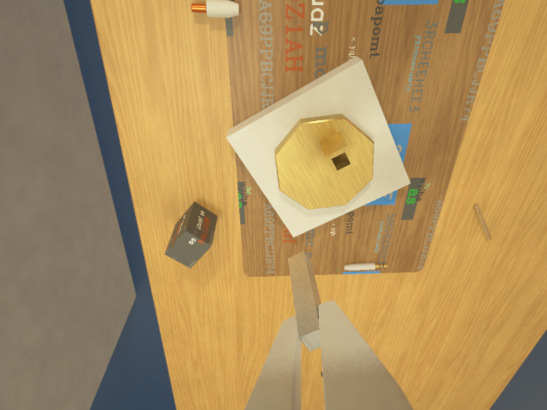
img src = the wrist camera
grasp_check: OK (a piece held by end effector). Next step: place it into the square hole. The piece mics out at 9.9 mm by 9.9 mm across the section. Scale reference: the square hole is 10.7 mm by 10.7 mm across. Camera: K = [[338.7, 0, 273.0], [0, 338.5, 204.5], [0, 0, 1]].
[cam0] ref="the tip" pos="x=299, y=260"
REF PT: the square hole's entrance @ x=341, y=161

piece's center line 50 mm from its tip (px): x=313, y=332
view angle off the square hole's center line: 28°
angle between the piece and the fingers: 16°
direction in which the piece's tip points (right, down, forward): [-0.05, -0.47, 0.88]
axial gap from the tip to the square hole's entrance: 79 mm
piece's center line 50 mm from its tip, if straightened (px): x=311, y=338
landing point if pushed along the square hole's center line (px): x=289, y=190
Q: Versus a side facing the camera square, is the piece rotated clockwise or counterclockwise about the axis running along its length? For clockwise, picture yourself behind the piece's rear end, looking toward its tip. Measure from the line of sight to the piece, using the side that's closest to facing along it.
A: counterclockwise
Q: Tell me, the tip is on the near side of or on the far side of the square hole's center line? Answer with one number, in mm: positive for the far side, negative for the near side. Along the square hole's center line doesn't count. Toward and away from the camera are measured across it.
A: +11
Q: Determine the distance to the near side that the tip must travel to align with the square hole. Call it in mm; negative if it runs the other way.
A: +11
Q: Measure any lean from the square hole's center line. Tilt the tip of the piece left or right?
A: Right
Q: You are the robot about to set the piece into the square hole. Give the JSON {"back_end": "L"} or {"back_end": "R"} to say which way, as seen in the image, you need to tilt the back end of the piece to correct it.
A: {"back_end": "L"}
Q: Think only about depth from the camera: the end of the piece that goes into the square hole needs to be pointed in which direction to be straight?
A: Toward the camera
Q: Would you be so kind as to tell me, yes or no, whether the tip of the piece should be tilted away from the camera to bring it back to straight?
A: No
